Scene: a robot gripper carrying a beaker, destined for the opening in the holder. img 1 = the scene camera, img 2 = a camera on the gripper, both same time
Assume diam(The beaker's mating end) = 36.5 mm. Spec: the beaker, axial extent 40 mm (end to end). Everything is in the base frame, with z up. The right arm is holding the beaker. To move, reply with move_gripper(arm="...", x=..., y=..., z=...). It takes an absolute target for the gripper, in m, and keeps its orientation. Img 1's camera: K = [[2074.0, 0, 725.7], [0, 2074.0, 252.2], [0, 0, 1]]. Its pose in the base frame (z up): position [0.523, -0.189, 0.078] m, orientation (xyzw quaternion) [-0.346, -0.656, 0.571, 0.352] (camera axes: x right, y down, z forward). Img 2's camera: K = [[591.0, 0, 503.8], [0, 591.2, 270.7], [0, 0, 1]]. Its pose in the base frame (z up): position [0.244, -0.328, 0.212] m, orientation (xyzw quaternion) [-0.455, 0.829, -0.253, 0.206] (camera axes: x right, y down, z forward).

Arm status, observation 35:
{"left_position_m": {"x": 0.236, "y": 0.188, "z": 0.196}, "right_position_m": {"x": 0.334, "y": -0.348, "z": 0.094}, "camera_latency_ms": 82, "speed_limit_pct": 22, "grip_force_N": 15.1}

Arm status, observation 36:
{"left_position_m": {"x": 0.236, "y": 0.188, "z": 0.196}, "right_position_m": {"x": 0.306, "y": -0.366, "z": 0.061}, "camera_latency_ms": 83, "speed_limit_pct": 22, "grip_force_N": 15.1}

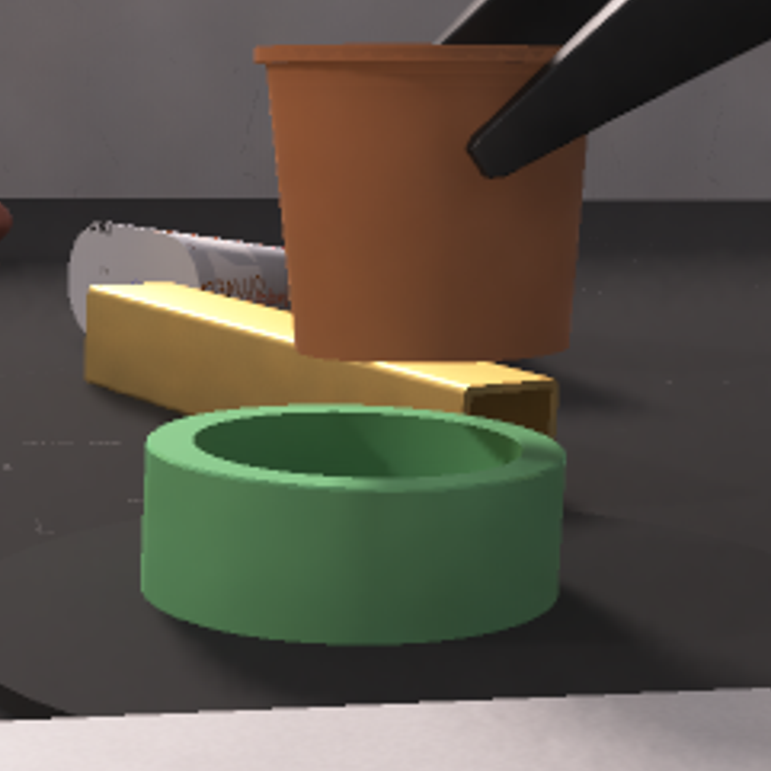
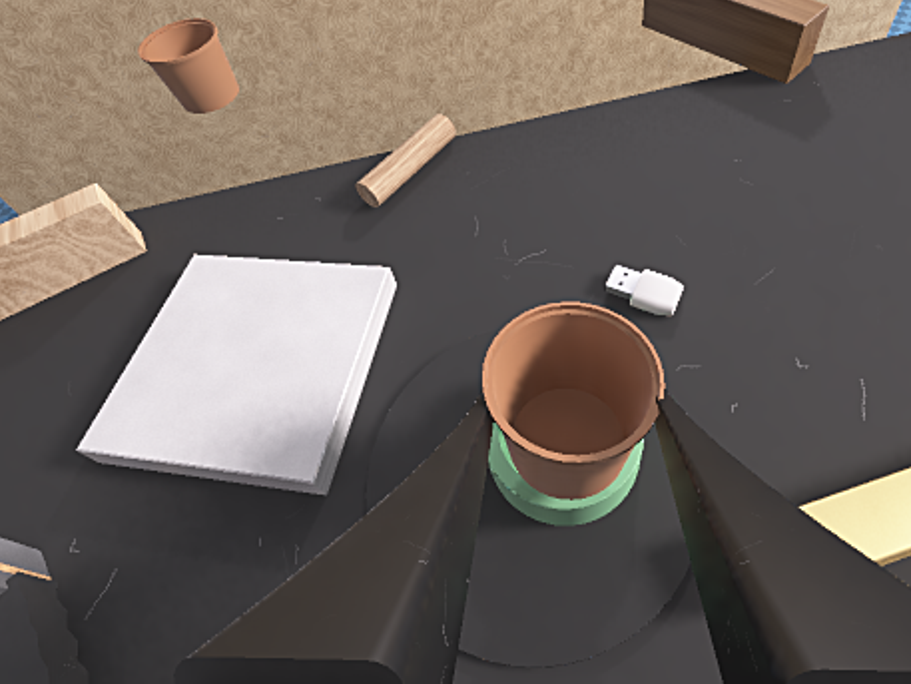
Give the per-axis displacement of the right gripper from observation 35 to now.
{"x": -0.028, "y": -0.018, "z": -0.033}

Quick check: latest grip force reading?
15.1 N
